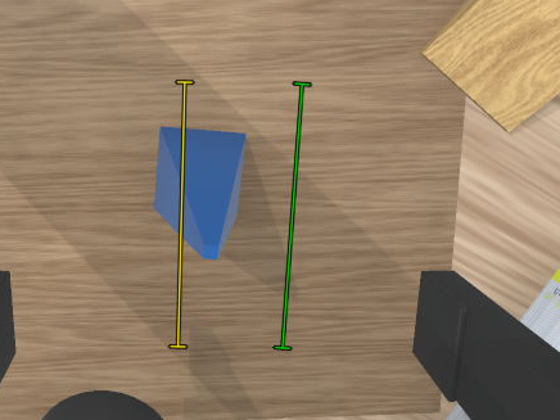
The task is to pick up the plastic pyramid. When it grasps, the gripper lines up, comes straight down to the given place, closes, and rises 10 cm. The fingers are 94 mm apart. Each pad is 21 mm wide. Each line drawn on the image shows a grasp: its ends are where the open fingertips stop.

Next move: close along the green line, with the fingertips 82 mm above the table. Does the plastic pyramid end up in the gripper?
No.
